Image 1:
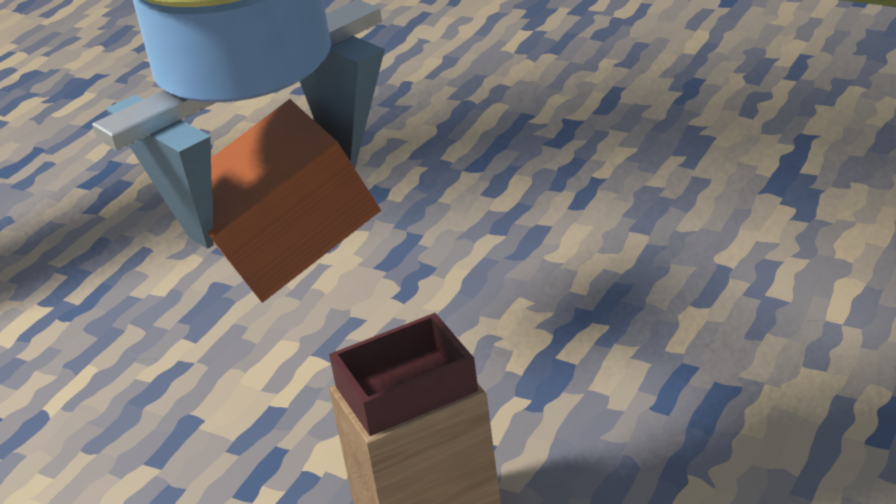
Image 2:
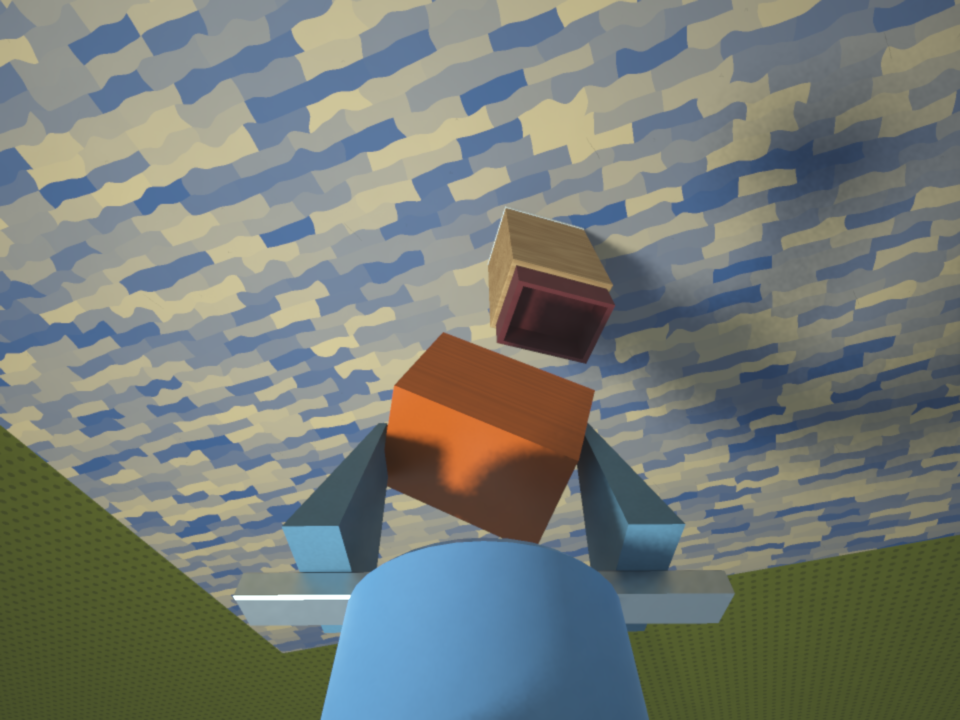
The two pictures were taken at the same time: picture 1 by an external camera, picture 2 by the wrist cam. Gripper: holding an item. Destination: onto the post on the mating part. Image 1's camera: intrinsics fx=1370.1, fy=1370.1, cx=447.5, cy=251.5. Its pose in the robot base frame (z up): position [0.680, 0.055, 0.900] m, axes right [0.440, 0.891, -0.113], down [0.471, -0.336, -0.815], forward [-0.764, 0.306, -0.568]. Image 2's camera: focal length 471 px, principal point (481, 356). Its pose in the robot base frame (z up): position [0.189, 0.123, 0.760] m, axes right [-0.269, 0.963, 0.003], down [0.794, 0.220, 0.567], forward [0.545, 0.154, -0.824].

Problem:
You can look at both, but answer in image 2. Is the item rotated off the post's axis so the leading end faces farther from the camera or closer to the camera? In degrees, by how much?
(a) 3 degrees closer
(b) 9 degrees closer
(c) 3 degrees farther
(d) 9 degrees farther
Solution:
d

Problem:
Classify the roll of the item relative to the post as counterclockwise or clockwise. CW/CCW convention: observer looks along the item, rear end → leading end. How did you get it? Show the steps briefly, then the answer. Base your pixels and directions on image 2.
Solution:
Across its leading end, its midline runs from (433, 378) to (574, 435)
Matched to the post, that would run from (434, 375) to (573, 438)
So it's rolled about 3° counterclockwise
Final answer: Counterclockwise

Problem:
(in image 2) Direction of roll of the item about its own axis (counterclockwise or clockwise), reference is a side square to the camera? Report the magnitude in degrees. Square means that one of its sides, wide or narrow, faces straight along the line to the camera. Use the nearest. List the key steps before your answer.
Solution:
Across its leading end, its midline runs from (433, 378) to (574, 435)
Square to the camera, that would run from (435, 371) to (570, 442)
So it's rolled about 7° counterclockwise
Final answer: Counterclockwise, 7 degrees

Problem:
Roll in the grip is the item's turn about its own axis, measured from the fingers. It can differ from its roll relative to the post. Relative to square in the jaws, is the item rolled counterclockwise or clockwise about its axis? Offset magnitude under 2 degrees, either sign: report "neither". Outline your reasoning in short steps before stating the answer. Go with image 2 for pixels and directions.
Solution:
Across its leading end, its midline runs from (433, 378) to (574, 435)
Square in the fingers, that would run from (432, 393) to (578, 420)
So it's rolled about 14° clockwise
Final answer: Clockwise

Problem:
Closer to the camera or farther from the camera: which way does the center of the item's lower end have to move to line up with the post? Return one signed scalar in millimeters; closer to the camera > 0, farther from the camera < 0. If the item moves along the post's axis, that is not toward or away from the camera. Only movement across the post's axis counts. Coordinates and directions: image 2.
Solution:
-13.8

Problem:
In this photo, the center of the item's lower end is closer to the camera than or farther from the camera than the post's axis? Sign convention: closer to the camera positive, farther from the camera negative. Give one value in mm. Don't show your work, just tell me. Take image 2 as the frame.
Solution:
13.8

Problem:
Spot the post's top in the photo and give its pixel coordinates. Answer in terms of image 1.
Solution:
(400, 355)

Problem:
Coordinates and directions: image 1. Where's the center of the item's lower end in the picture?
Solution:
(299, 231)

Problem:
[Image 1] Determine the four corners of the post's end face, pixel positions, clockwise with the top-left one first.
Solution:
(328, 353), (435, 312), (474, 357), (363, 402)

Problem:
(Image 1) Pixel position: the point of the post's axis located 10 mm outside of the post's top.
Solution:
(397, 335)

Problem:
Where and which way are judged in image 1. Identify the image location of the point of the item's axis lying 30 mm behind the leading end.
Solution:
(257, 173)

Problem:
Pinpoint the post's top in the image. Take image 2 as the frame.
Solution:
(554, 324)

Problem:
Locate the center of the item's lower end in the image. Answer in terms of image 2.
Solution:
(502, 406)

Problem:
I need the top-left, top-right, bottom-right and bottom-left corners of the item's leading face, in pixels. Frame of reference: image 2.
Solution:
(443, 331), (595, 389), (556, 475), (424, 420)

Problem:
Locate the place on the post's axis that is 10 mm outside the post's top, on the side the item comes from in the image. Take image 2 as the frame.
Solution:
(557, 335)

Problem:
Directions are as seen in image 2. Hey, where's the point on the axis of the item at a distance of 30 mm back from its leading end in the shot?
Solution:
(472, 464)

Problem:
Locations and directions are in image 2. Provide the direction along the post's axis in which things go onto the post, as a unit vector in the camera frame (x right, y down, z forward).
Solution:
[0.00, -0.57, 0.82]

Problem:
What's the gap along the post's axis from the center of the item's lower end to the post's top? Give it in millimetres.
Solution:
68.8 mm

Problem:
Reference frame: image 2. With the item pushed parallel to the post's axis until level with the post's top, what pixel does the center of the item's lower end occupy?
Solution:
(496, 308)

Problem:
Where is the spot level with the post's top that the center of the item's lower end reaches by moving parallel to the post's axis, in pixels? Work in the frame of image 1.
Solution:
(331, 381)

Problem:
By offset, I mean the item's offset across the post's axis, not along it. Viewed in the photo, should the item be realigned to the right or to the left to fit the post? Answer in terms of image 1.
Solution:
Right

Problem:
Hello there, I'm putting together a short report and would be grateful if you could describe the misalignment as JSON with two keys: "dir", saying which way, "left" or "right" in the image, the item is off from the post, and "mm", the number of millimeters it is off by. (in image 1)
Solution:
{"dir": "left", "mm": 27.8}
